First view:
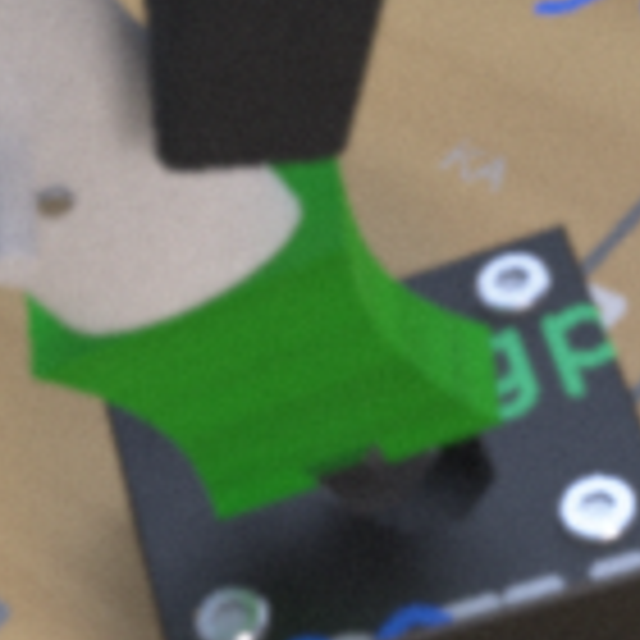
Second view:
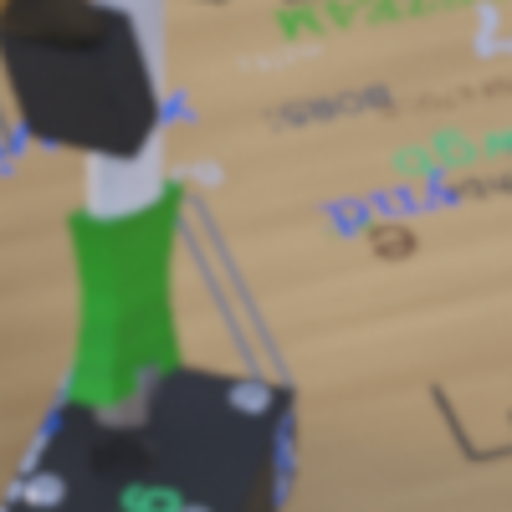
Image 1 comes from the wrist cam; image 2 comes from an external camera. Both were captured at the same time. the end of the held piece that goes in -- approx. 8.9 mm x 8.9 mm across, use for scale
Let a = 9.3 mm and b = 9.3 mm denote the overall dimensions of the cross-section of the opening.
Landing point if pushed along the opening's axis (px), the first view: x=382, y=495
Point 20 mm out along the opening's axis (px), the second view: x=119, y=353
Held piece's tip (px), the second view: x=124, y=416
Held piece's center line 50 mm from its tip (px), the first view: x=19, y=115
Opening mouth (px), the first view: x=424, y=474
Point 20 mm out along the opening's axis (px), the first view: x=412, y=303
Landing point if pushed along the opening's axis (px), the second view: x=125, y=442
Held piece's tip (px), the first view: x=378, y=456

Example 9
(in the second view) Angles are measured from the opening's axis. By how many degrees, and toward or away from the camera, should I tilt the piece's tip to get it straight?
21 degrees, away from the camera.

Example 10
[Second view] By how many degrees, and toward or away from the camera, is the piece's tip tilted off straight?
21 degrees, toward the camera.
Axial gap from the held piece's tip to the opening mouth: 5.1 mm
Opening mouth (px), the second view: x=123, y=459

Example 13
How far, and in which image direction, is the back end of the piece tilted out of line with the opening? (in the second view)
2° to the right

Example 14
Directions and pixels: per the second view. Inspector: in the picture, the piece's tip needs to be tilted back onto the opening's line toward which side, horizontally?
Right

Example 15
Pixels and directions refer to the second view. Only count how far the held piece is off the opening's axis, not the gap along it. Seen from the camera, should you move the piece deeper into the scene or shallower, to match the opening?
Shallower

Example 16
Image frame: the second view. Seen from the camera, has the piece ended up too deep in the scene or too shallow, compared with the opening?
Too deep
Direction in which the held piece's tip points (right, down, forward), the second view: [-0.04, 0.89, 0.45]
